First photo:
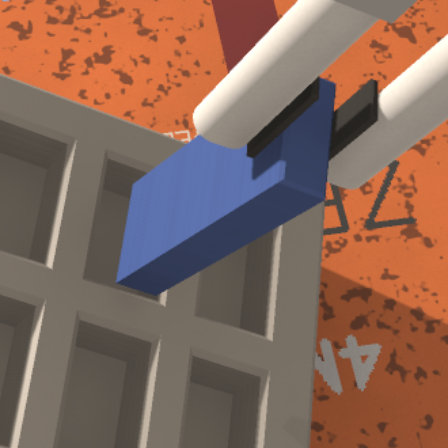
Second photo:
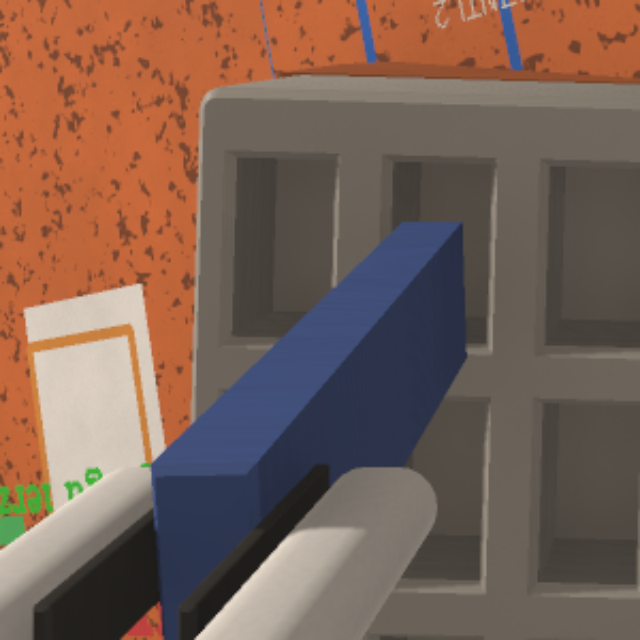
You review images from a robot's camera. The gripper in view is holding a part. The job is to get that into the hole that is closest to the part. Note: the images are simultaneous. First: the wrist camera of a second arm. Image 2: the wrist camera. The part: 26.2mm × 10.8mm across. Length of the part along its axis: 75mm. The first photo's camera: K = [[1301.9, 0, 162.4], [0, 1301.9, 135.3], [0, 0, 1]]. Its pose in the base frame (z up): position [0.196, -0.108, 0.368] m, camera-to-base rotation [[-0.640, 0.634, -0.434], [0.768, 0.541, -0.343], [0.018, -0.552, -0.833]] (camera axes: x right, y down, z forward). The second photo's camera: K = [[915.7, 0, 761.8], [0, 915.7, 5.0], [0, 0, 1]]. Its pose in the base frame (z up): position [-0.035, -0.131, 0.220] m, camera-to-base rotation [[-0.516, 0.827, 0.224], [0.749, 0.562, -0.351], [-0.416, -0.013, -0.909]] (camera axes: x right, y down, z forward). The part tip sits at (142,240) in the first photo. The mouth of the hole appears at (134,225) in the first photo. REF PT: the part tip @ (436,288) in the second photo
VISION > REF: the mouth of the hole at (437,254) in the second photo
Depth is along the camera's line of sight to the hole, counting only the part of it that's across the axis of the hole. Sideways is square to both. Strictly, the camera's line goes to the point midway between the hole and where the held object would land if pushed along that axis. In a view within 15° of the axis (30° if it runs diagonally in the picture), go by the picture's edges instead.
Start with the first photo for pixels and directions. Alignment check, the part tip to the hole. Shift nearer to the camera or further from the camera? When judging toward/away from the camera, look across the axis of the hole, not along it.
Further
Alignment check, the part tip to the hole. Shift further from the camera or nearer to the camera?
Further
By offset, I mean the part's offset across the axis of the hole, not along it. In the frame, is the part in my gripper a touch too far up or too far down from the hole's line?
down
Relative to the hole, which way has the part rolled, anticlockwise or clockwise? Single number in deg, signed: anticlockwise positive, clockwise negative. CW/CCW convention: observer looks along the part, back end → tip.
2
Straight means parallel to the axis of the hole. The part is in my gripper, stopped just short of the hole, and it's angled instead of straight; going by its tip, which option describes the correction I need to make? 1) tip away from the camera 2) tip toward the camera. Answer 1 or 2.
2
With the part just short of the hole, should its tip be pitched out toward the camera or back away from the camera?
Out toward the camera
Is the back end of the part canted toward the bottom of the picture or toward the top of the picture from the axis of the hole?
Down
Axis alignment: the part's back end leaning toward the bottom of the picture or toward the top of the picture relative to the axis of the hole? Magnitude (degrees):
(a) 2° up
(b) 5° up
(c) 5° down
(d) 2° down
c
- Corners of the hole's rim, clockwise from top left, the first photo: (110,155), (176,179), (160,298), (89,275)
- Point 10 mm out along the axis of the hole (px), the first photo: (151,209)
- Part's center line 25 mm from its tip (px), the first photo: (190,208)
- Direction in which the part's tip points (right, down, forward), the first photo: [-0.45, 0.35, 0.82]
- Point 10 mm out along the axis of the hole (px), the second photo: (417,270)
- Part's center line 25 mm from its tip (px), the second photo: (386,354)
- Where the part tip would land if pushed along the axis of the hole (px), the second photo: (443,283)
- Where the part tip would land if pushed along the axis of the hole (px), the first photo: (136,246)
